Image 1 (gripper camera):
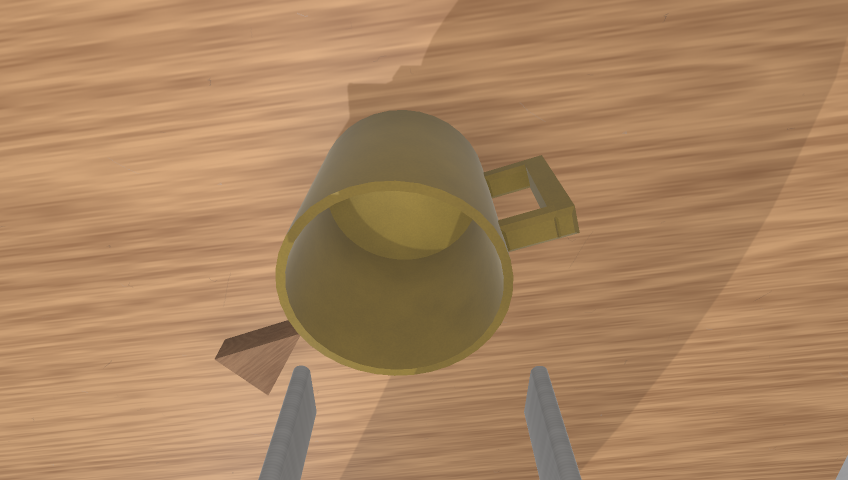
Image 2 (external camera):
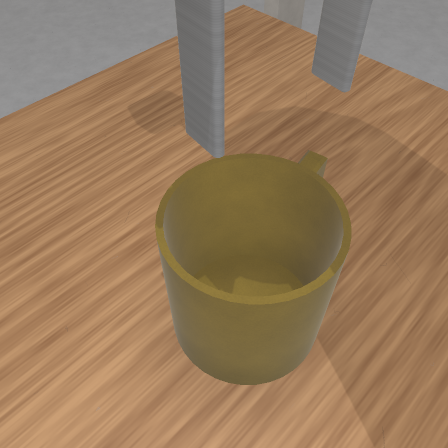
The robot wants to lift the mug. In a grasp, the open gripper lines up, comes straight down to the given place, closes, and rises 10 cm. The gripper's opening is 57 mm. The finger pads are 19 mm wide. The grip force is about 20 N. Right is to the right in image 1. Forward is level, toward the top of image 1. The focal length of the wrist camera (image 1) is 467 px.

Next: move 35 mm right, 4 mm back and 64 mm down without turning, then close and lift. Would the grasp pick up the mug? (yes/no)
yes

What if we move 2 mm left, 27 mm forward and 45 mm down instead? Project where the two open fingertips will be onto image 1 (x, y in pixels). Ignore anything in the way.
(325, 221) and (502, 222)

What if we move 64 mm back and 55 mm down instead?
(356, 394) and (486, 394)

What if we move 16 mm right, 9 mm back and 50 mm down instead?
(386, 300) and (539, 300)

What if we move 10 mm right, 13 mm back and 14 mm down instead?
(362, 384) and (546, 384)
